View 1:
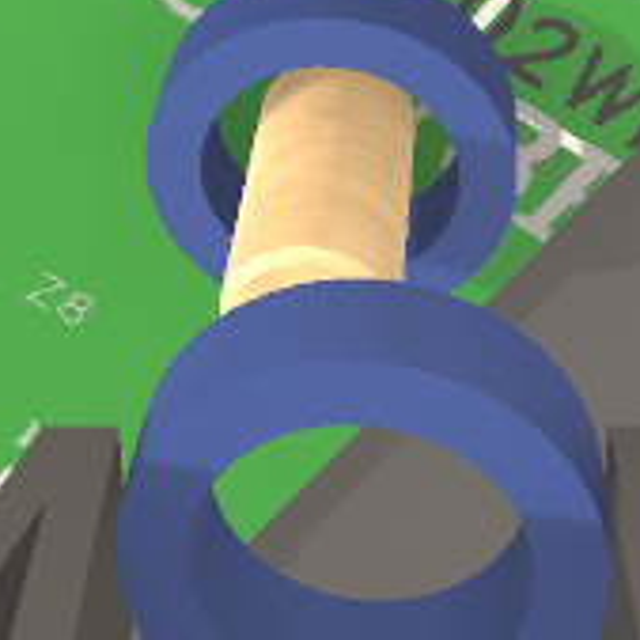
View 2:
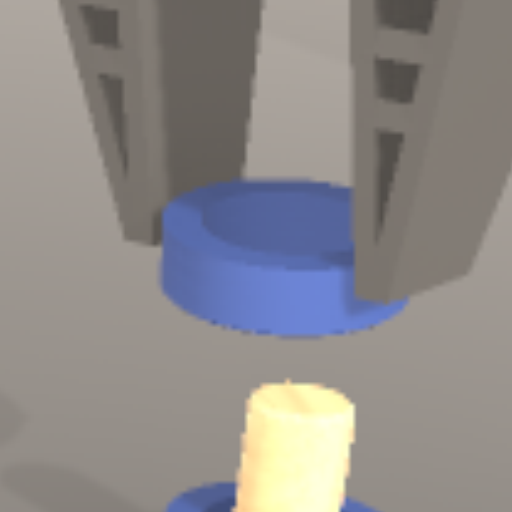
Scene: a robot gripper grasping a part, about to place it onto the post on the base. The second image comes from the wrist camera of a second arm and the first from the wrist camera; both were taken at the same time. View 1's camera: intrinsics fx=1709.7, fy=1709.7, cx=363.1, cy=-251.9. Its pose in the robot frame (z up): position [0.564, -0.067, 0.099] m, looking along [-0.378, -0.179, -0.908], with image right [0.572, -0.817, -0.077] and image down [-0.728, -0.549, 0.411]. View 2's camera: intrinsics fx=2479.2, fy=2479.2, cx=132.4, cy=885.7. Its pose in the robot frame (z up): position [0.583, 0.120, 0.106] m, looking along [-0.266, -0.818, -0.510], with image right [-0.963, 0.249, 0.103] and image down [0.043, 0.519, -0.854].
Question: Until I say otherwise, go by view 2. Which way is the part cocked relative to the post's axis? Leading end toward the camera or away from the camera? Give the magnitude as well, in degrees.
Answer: away, 5 deg

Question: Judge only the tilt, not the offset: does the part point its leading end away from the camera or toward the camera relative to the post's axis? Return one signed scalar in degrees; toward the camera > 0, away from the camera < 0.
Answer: -5

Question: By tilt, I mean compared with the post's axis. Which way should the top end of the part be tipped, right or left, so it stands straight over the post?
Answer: It should be tipped right.

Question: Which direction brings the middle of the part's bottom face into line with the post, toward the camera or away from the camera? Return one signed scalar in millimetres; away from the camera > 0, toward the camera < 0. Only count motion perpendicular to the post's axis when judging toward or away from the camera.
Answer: -2.8
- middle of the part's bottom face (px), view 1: (369, 471)
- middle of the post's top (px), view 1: (307, 326)
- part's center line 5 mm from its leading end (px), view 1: (362, 543)
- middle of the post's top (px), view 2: (303, 399)
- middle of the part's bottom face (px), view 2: (284, 288)
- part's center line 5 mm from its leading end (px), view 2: (288, 238)
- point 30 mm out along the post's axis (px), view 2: (348, 89)
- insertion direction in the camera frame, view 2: [-0.10, 0.85, 0.51]
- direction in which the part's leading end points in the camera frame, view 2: [-0.03, 0.82, 0.58]
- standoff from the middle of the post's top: 9.9 mm
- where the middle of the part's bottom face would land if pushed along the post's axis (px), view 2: (271, 385)
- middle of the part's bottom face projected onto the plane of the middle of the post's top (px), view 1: (382, 335)

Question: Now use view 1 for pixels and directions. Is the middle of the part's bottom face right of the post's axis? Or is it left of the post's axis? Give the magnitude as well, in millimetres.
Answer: right, 4.4 mm
